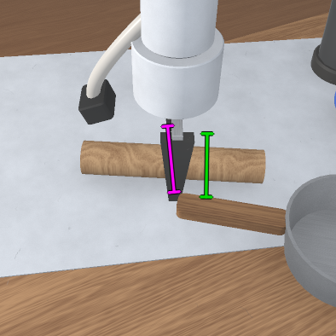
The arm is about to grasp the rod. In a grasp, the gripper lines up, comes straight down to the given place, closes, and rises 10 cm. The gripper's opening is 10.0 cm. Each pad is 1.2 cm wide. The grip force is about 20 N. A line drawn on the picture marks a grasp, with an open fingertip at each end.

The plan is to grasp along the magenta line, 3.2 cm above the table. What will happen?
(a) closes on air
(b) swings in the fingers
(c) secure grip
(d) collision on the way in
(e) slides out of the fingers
e
